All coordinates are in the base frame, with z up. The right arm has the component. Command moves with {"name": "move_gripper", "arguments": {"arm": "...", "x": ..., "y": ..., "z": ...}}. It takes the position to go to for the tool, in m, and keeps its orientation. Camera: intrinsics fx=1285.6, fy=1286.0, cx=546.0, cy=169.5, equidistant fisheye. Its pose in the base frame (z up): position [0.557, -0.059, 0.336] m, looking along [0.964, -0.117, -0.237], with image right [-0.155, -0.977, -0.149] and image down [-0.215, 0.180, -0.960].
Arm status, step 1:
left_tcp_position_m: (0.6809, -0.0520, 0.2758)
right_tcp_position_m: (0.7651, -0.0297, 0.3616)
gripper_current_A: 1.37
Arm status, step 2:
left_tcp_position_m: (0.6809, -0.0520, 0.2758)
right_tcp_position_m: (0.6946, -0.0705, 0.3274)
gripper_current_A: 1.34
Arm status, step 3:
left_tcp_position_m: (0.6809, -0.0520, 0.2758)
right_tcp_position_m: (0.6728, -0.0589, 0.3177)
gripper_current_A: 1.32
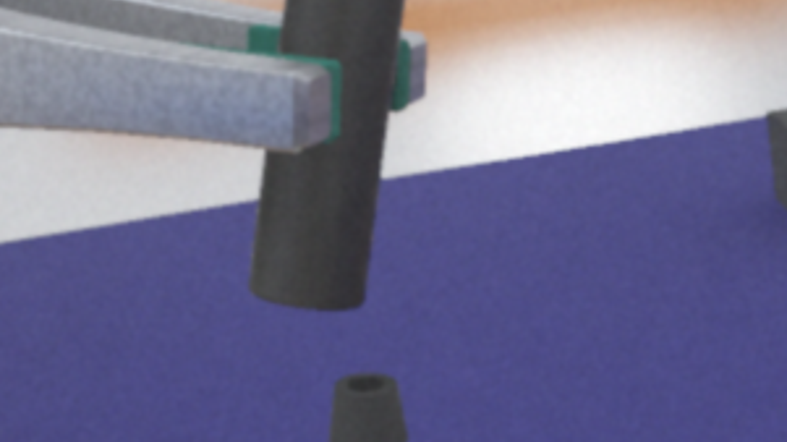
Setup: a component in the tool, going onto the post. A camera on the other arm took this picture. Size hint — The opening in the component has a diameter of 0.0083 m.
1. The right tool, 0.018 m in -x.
{"name": "move_gripper", "arguments": {"arm": "right", "x": 0.6548, "y": -0.0589, "z": 0.3177}}
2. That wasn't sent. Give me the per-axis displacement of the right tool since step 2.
(-0.0218, 0.0116, -0.0097)
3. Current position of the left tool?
(0.6809, -0.0520, 0.2758)
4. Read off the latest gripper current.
1.32 A
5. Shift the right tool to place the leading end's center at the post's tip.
{"name": "move_gripper", "arguments": {"arm": "right", "x": 0.6737, "y": -0.0627, "z": 0.3077}}
